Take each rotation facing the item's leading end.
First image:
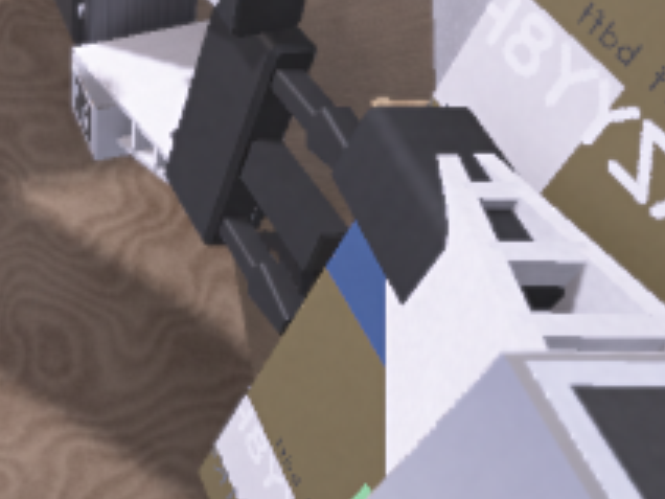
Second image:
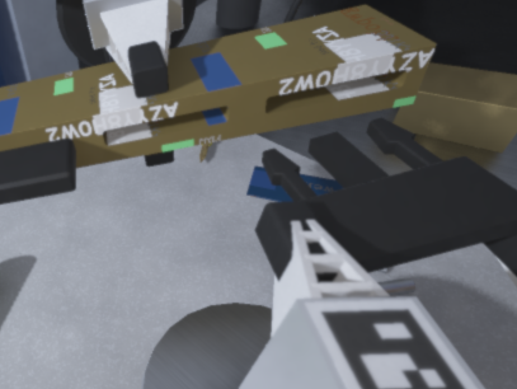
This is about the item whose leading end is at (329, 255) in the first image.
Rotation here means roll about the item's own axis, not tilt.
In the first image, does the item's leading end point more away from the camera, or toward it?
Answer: Toward

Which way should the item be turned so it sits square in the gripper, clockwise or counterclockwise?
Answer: Counterclockwise

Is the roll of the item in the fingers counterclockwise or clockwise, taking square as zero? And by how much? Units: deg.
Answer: 13 deg clockwise
